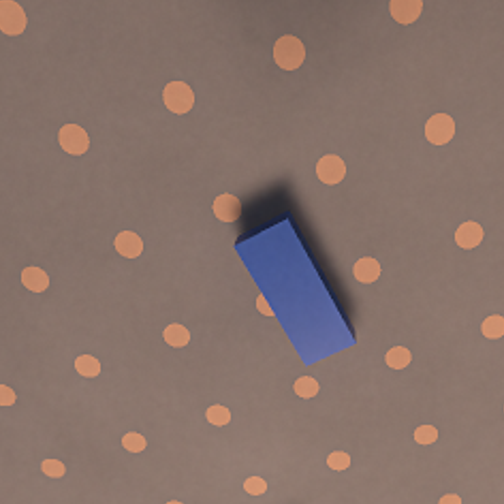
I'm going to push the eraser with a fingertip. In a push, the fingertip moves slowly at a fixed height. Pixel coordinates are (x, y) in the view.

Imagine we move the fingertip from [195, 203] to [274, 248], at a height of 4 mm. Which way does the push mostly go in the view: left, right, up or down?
right

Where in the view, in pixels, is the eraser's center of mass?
[297, 290]

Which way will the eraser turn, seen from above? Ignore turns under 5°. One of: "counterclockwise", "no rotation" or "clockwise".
clockwise
